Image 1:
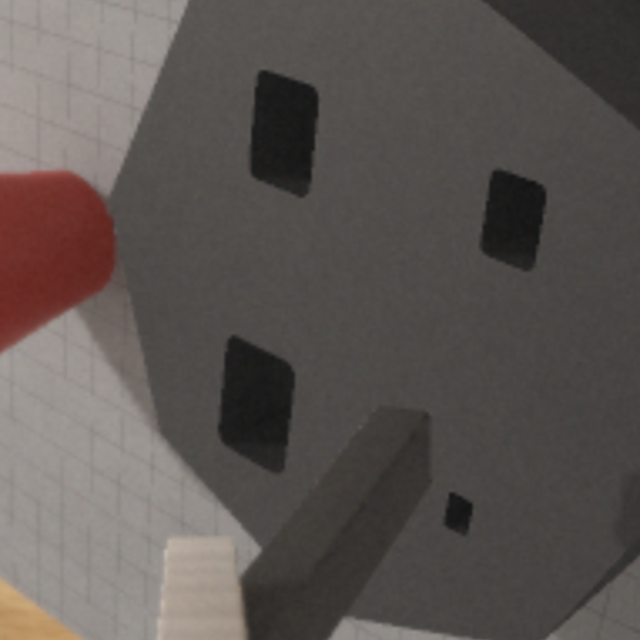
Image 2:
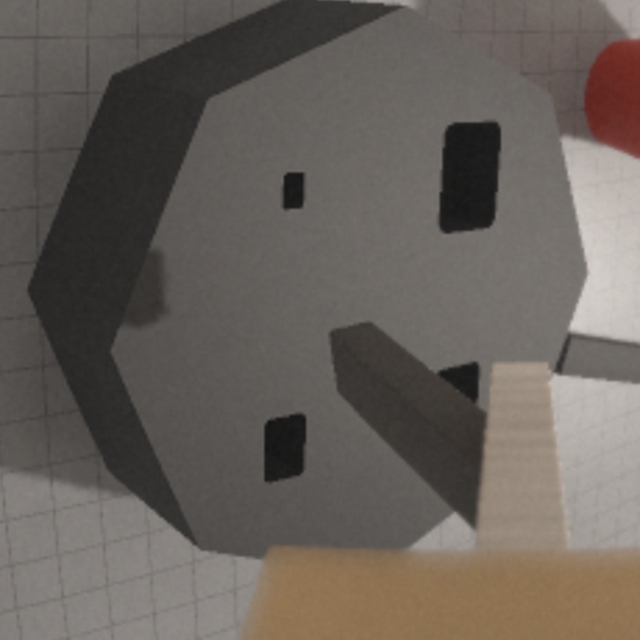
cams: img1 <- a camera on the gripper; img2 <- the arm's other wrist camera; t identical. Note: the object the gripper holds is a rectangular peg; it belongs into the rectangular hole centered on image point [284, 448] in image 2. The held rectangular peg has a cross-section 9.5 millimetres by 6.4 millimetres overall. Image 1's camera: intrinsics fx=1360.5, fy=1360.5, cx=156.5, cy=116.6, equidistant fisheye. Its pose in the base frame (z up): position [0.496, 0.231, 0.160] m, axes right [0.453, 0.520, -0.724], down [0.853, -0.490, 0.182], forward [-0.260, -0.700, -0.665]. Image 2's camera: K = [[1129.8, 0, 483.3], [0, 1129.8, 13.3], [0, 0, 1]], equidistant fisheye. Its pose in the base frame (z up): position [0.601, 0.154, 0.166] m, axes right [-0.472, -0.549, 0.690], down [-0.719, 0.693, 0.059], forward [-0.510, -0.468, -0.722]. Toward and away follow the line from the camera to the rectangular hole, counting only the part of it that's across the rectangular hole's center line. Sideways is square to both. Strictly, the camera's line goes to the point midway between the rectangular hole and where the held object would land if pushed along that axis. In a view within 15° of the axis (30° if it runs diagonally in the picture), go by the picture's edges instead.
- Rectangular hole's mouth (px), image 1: [512, 220]
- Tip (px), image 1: [403, 446]
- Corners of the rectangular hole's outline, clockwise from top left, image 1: [491, 166], [548, 186], [533, 274], [478, 252]
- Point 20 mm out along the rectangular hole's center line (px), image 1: [410, 266]
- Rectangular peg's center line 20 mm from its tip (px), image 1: [335, 541]
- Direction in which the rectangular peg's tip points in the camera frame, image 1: [0.48, -0.27, 0.84]
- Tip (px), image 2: [354, 357]
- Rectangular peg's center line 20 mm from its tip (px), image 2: [410, 408]
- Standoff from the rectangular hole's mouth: 19.1 mm
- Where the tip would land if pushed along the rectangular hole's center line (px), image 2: [276, 320]
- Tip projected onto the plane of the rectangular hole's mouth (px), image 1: [498, 389]
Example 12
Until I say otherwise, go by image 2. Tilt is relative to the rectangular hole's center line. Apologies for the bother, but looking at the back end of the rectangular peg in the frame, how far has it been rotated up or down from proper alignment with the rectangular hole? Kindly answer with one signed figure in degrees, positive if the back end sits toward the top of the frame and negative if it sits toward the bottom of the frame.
-9°
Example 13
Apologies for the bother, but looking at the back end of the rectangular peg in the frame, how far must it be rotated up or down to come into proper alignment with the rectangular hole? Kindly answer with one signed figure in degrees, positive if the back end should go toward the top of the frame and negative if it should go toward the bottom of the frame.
+9°
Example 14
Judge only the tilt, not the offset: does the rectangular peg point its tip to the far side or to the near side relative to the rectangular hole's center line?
Far side
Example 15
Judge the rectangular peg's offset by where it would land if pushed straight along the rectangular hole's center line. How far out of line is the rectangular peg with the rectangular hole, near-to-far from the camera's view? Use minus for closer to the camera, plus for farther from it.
-13.5 mm
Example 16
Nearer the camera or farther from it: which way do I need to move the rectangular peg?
Farther from it.
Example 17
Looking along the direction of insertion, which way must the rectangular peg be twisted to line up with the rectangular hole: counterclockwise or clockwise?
clockwise
